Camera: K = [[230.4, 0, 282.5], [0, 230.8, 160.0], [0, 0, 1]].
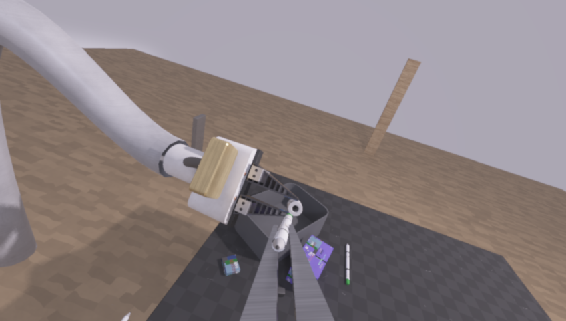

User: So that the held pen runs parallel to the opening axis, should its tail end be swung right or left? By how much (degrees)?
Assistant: Right, 3°
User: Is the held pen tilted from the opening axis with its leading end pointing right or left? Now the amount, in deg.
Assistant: Right, 3°
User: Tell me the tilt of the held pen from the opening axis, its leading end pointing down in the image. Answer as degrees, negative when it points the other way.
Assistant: 0
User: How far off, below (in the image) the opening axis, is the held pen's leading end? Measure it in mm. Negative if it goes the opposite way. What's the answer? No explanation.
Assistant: 6.0
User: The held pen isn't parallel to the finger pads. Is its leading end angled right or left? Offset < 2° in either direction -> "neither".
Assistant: Right
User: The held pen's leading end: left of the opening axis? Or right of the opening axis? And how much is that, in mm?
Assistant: Left, 7.7 mm
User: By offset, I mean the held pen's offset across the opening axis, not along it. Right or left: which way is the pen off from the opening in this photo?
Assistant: It's off to the left.
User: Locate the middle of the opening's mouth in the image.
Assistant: (295,208)
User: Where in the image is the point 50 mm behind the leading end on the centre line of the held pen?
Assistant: (286,224)
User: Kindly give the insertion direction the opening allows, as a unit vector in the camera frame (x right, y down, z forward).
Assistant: [0.02, 0.13, 0.99]
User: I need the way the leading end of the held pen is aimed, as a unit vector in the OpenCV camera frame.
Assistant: [0.07, 0.12, 0.99]
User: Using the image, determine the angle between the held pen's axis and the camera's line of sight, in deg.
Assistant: 7°
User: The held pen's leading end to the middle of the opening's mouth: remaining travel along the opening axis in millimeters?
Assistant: Hard to tell when looking along the axis: roughly 25 to 53 mm. A side view would help.
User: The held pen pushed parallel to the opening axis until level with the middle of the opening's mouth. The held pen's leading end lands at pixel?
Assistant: (288,214)
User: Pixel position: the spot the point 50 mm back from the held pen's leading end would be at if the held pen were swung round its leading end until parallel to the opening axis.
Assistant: (289,223)
